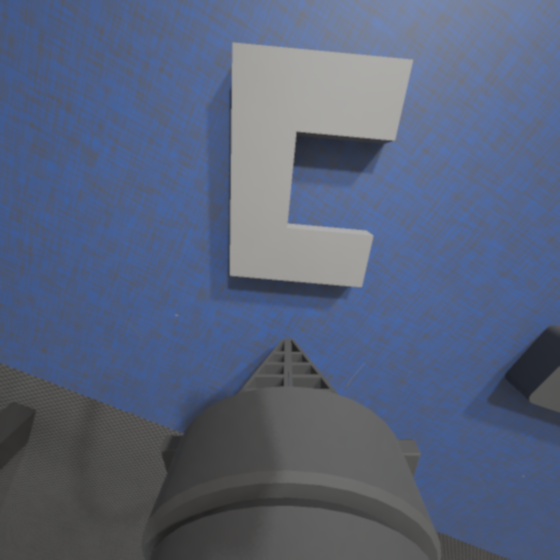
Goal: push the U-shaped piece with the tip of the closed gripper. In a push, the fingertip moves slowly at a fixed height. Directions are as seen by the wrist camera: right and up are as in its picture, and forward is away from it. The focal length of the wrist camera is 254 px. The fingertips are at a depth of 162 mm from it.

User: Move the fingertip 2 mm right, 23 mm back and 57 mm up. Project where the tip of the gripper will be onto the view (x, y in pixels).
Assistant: (293, 251)

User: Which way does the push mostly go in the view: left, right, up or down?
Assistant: up

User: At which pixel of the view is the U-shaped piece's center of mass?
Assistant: (296, 183)

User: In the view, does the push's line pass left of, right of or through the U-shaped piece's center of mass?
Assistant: Through it

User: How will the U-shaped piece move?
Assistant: It slides along with almost no turn.

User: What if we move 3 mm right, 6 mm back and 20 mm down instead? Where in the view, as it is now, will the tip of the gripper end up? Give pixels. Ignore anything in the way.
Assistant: (292, 379)

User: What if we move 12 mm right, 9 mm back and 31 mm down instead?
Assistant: (308, 399)
